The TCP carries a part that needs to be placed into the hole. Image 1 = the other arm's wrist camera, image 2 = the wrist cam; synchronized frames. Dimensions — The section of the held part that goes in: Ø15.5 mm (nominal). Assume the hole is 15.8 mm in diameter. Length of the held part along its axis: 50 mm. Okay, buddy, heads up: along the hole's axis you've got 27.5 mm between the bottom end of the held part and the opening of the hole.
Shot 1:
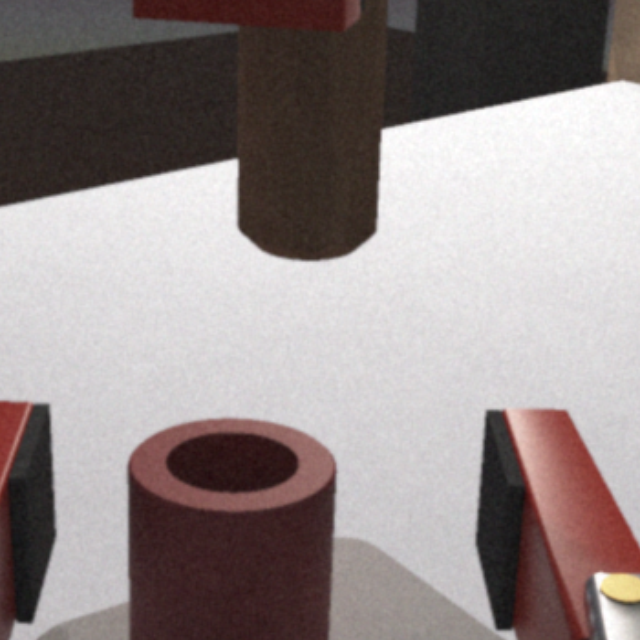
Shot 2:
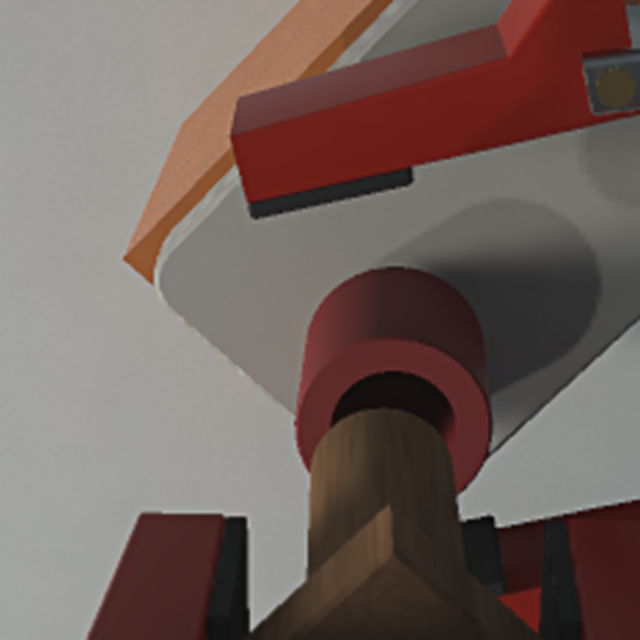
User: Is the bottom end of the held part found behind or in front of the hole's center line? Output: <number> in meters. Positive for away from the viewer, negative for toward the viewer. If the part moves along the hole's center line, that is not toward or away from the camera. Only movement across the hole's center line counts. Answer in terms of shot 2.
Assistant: -0.0077
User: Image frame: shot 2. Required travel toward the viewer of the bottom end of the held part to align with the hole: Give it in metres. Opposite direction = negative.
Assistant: -0.0077
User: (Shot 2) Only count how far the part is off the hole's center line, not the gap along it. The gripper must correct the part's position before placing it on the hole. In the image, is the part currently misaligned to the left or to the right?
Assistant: To the left
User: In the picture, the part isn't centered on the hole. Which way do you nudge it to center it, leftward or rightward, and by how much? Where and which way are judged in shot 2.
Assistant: Rightward, 1.3 mm
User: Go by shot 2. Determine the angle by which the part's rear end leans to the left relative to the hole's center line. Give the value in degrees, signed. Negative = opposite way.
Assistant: -2
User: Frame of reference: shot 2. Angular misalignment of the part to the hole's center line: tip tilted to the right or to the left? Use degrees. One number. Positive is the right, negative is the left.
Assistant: -2
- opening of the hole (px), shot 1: [232, 461]
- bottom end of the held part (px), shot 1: [306, 242]
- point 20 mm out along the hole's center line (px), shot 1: [235, 302]
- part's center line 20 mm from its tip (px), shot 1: [311, 64]
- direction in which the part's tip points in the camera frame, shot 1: [-0.02, 0.93, 0.38]
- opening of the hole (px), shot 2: [393, 429]
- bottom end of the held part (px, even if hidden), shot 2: [381, 466]
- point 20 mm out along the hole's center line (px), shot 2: [392, 500]
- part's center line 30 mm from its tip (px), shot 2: [387, 600]
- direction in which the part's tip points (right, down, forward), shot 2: [-0.03, -0.37, 0.93]
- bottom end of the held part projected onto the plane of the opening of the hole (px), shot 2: [384, 371]
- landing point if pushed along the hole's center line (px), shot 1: [298, 465]
